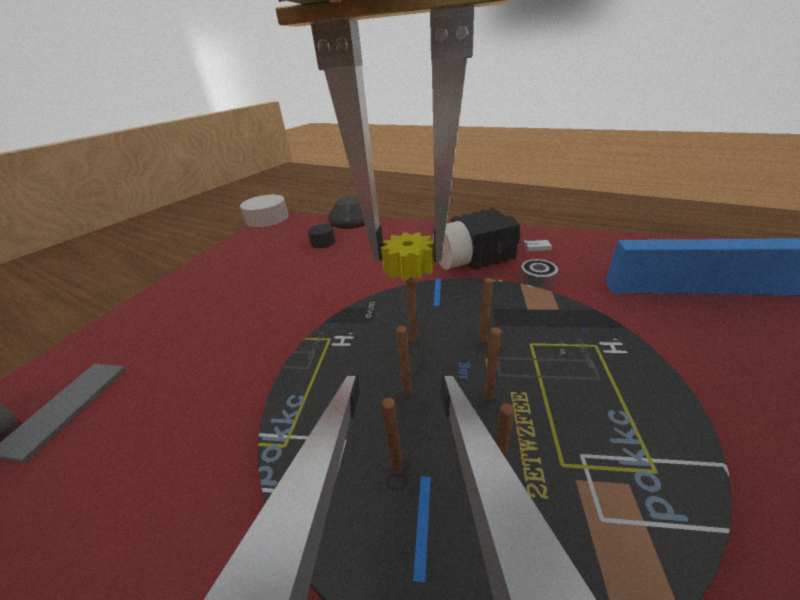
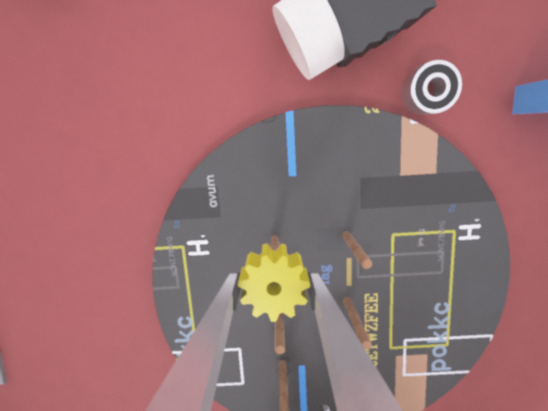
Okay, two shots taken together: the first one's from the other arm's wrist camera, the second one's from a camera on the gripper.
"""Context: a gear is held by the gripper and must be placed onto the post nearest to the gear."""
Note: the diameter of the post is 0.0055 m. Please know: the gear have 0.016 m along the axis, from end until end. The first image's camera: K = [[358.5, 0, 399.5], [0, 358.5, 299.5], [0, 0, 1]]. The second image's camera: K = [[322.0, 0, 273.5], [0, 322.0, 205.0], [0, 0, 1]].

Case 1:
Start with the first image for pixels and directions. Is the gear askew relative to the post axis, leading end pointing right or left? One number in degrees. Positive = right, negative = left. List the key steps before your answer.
Leading end at x=409, y=266
10 mm back along its center line: x=408, y=252
If it were straight, that would be at x=408, y=252
The difference has a component of 0.0 px right
At about 1.69 px/mm, that's 0.0 / 1.69 = 0.0 mm
Its tail end leans asin(0.0 / 10) = 0° that way
Final answer: 0
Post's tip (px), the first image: x=410, y=279
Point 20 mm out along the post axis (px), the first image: x=408, y=250
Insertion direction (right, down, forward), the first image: [0.07, 0.82, 0.57]
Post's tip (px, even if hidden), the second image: x=274, y=269
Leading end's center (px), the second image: x=273, y=273
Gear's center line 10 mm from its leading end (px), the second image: x=273, y=283
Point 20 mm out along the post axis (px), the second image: x=274, y=287
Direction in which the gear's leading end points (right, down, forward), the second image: [0.00, -0.22, 0.98]
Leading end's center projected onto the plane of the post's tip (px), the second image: x=273, y=266
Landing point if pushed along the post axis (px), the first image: x=410, y=278
